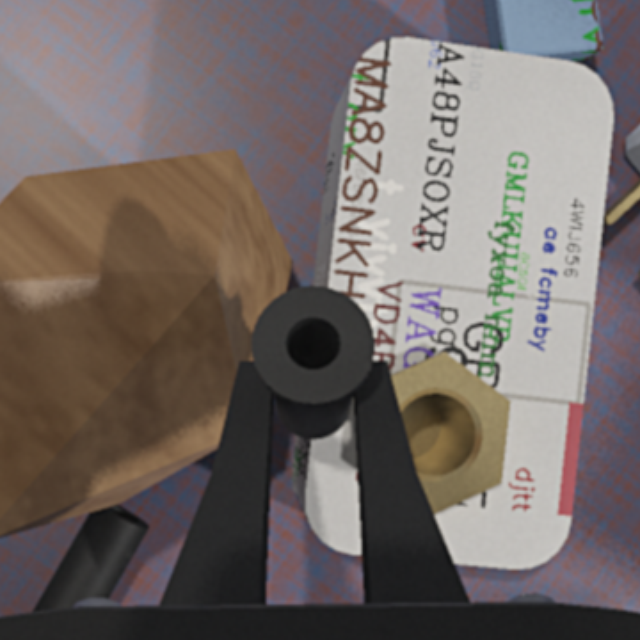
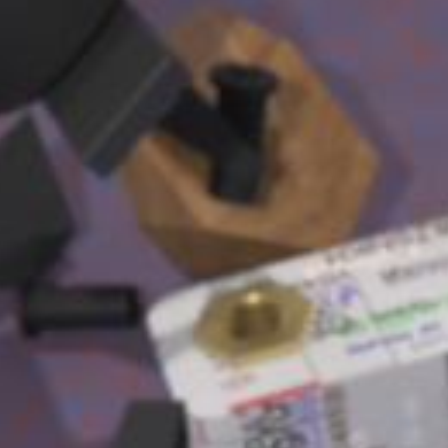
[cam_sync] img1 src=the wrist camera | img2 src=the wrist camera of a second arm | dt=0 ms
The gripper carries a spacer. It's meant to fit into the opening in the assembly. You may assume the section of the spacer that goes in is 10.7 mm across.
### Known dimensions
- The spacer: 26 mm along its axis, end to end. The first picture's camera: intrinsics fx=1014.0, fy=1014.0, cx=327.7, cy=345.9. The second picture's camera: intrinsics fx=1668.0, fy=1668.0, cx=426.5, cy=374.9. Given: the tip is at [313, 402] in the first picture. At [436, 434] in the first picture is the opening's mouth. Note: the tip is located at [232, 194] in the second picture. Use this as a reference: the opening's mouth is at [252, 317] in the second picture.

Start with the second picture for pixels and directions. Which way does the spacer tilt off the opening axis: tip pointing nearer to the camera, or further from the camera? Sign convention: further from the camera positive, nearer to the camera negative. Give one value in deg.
-9
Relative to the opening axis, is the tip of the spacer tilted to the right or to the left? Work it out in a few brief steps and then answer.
Tip at [232, 194]
20 mm back along its center line: [241, 104]
If it were straight, that would be at [215, 113]
The difference has a component of 27.2 px to the right
At about 4.91 px/mm, that's 27.2 / 4.91 = 5.5 mm
Its rear end leans asin(5.5 / 20) = 16° that way, so its tip points to the left
Final answer: left
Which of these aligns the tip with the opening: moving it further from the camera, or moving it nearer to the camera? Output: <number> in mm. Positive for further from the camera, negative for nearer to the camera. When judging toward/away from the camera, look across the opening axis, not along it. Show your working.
The second picture: tip at [232, 194], opening at [252, 317]
The first picture: tip at [313, 402], opening at [436, 434]
Let g be the gap along the axis, d the offset away from the second picture's camera, and s the offset to the right in the second picture
s ≈ 0.9 mm
In the second picture it looks 26.2 mm out along the axis: 0.79 g + 0.61 d = 26.2
In the first picture it looks -17.6 mm out along the axis: 0.23 g - 0.97 d - 0.12 s = -17.6
Solving: g = 16.3 mm, d = 21.9 mm
Final answer: -21.9
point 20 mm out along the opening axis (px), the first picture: [467, 446]
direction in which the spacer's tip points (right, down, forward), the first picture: [-0.01, 0.31, 0.95]
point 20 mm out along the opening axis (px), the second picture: [236, 238]
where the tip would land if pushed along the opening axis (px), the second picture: [245, 256]
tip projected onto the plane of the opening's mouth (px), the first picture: [304, 397]
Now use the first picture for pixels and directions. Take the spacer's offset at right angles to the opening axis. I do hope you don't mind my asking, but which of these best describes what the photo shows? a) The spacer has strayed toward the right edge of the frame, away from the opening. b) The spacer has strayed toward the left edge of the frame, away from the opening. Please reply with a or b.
b
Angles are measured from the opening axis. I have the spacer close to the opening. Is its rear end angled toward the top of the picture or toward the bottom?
Top
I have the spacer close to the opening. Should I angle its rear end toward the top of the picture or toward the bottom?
Bottom
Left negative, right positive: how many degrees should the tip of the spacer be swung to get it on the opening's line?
-5°
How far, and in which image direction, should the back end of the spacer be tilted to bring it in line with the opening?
5° to the right
